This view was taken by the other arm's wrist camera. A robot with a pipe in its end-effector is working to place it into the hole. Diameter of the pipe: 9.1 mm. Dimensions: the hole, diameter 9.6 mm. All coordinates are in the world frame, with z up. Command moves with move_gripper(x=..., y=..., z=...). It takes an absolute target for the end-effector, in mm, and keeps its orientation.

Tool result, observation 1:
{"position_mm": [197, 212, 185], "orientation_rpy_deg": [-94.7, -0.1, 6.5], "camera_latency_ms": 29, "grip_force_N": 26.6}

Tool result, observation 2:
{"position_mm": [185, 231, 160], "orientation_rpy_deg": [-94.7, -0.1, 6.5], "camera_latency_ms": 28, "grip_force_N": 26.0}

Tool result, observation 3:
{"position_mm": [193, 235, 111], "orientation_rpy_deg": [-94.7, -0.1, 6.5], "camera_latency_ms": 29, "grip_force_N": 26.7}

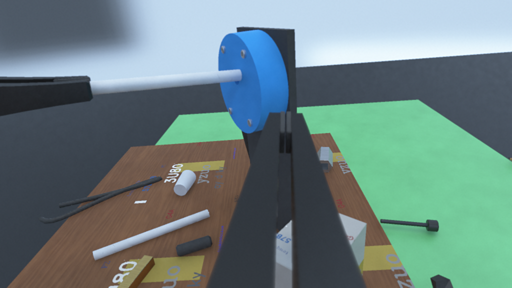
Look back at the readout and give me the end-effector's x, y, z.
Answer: [193, 235, 111]
